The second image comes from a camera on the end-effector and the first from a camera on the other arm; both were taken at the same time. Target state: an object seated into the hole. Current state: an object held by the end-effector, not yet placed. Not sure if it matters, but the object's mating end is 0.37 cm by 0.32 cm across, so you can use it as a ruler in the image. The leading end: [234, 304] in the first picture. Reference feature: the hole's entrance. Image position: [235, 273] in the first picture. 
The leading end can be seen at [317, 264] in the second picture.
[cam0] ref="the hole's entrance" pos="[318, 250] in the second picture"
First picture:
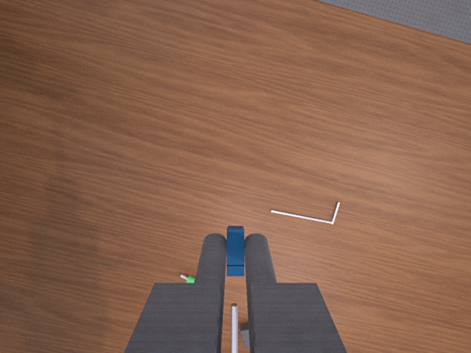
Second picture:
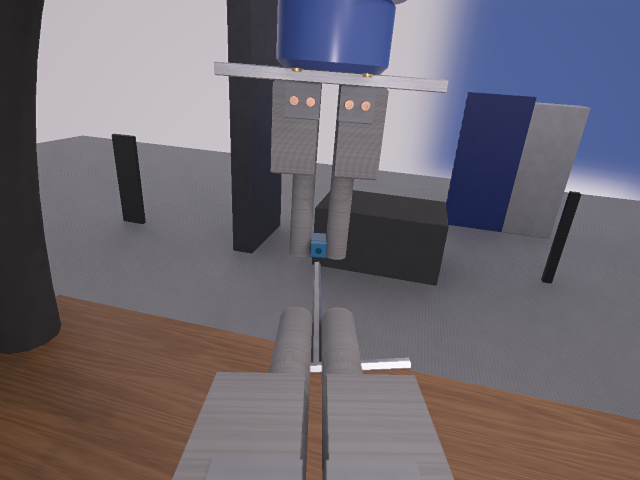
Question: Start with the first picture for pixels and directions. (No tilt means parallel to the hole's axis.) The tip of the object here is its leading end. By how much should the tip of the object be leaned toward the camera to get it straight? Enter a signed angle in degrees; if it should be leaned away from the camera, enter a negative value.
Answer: -3°

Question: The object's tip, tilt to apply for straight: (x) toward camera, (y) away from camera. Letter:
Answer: y

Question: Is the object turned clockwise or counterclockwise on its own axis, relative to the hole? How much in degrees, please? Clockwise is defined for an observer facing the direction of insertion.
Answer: Can't tell exactly from this view: probably between 13° clockwise and 25° counterclockwise. I'd look again from closer, or from another side.

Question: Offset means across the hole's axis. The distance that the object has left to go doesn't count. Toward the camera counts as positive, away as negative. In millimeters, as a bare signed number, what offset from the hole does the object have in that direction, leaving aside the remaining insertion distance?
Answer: -1.7

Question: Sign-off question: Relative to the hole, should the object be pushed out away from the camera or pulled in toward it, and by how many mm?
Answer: In toward the camera, 1.7 mm
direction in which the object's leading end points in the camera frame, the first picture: [0.00, -0.98, -0.19]
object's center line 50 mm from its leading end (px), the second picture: [316, 313]
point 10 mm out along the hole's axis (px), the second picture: [318, 256]
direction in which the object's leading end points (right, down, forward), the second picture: [0.00, -0.33, 0.94]
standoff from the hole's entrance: 18.2 mm
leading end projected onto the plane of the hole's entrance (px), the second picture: [317, 253]
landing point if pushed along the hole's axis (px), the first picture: [234, 271]
